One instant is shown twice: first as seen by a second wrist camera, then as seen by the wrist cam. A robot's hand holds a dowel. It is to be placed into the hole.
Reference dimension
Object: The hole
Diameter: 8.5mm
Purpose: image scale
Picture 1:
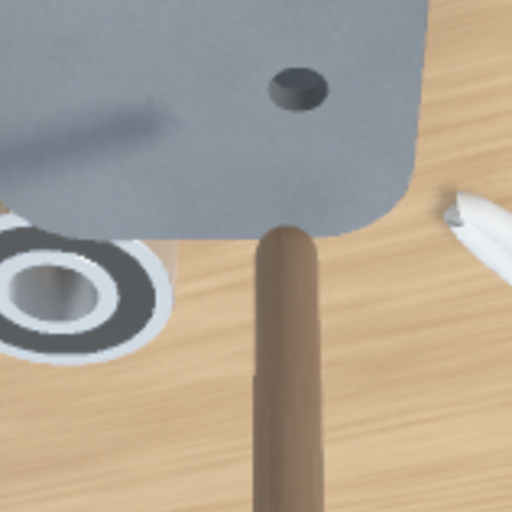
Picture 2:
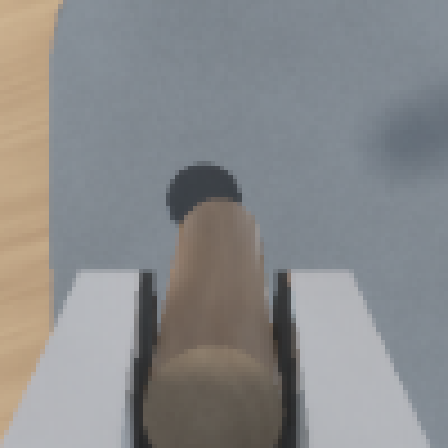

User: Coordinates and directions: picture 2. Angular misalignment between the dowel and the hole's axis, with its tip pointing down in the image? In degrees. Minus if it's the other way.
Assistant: 1
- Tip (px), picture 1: [286, 233]
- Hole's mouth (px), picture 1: [298, 89]
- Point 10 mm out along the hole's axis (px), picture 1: [298, 139]
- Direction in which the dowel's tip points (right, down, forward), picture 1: [0.01, -0.83, 0.56]
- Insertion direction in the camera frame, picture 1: [0.01, -0.82, 0.57]
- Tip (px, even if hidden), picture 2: [219, 233]
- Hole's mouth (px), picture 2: [203, 200]
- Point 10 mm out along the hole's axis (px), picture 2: [203, 211]
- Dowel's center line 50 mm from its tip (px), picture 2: [216, 324]
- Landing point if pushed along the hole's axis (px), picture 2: [218, 200]
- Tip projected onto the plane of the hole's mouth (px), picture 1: [286, 90]
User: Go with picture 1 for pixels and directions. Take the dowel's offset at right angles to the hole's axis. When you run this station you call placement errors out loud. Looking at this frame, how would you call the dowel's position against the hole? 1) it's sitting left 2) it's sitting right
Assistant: 1
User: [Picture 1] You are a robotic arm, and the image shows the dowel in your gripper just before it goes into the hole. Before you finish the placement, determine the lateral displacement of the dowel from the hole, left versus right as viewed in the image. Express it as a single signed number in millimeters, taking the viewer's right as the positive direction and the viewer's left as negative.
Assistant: -2 mm
